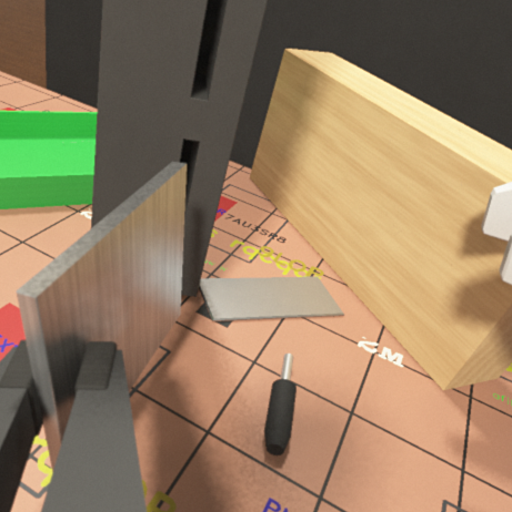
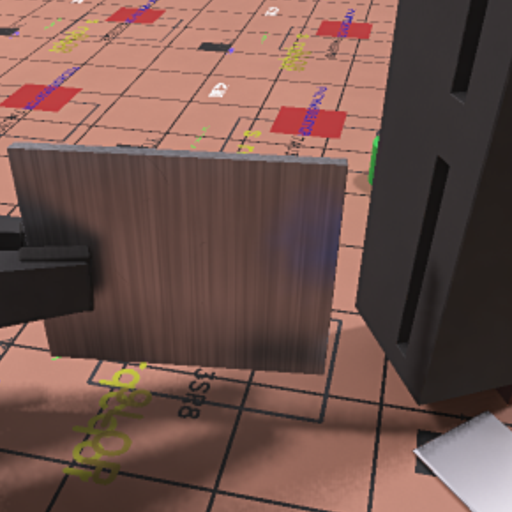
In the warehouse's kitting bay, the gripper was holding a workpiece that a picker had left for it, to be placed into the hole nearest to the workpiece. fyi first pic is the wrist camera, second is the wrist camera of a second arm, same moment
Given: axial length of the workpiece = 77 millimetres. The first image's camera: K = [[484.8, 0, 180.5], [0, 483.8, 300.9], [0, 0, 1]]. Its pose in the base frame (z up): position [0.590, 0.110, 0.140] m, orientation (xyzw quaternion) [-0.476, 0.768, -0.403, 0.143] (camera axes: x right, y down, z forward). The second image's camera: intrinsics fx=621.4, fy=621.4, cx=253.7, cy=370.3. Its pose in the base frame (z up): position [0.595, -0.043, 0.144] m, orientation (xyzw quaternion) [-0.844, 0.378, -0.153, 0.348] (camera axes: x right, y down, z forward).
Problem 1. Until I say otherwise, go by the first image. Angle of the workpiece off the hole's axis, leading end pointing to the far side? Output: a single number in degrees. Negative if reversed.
4
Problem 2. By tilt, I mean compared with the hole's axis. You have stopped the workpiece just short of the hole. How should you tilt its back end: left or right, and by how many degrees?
Right, 21°
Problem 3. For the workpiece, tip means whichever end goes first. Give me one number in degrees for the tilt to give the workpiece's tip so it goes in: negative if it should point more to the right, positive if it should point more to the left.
+21°
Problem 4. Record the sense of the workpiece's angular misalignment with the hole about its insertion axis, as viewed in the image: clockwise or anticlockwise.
anticlockwise
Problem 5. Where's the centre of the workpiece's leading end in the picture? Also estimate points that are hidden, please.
(177, 245)
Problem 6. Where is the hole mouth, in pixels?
(177, 215)
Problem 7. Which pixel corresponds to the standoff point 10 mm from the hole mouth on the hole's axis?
(177, 229)
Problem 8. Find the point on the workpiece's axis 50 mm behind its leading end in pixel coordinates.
(105, 330)
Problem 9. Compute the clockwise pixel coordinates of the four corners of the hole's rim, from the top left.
(183, 139), (199, 141), (173, 277), (160, 275)
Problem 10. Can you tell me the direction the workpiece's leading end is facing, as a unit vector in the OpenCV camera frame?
[0.37, -0.54, 0.76]
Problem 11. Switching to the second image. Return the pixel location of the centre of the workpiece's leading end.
(334, 277)
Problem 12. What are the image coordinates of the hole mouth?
(419, 267)
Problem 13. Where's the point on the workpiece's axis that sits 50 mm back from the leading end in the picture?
(137, 265)
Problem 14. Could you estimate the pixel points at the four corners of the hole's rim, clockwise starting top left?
(437, 154), (449, 166), (404, 356), (396, 344)
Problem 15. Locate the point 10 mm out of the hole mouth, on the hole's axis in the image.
(383, 274)
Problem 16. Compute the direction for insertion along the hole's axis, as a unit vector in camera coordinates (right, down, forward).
[0.96, -0.20, 0.19]
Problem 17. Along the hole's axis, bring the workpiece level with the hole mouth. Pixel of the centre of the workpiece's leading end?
(420, 262)
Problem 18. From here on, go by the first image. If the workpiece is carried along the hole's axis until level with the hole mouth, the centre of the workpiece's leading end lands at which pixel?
(178, 211)
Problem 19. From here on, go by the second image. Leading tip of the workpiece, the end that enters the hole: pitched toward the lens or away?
Toward the lens
